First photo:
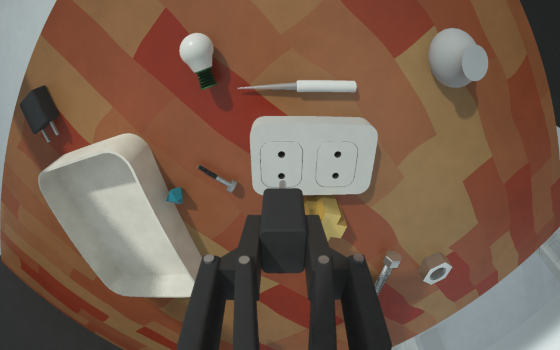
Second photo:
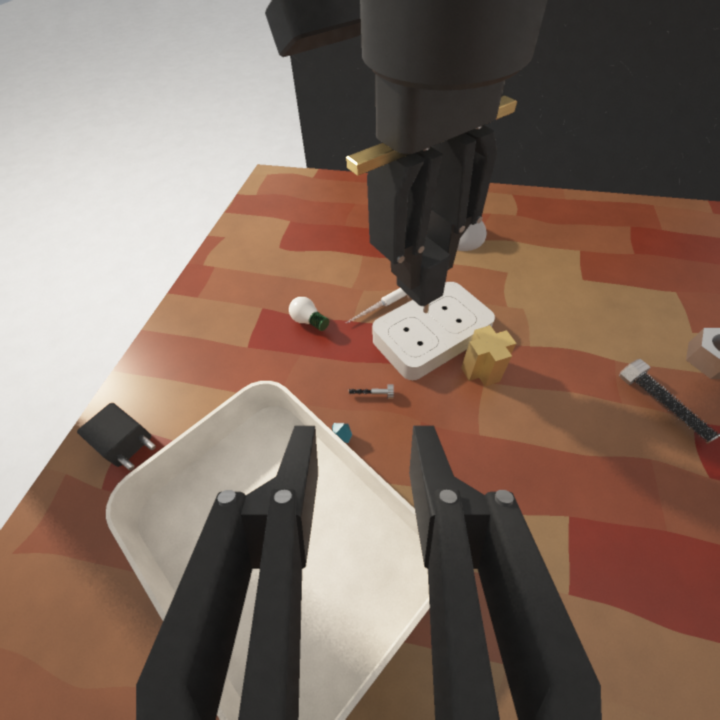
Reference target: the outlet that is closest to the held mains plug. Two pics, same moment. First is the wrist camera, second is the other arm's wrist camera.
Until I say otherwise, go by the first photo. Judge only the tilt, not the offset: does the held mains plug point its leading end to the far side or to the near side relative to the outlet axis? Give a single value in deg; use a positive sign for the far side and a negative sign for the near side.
0
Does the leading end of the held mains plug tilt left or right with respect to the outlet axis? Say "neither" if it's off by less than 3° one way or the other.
neither
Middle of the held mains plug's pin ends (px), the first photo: (282, 195)
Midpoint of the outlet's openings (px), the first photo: (281, 165)
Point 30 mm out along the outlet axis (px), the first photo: (282, 185)
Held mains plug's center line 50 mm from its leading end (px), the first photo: (283, 250)
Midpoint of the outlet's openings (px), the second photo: (413, 336)
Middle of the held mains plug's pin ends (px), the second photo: (417, 304)
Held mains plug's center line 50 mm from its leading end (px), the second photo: (423, 253)
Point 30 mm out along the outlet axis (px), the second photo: (415, 312)
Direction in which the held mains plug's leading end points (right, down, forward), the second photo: [0.05, 0.58, 0.81]
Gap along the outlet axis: 40.2 mm
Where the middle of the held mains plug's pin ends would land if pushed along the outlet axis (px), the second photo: (413, 337)
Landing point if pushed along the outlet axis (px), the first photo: (281, 166)
